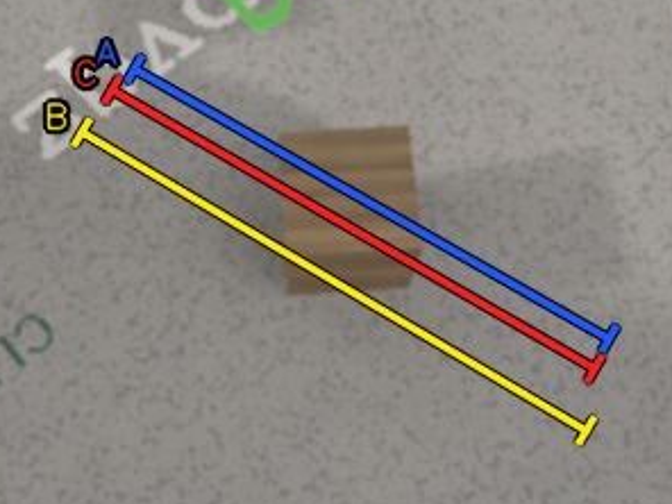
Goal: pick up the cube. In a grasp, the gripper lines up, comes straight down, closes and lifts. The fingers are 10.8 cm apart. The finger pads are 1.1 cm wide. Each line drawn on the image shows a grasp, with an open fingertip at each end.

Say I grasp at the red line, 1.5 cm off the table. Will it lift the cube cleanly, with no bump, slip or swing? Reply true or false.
true
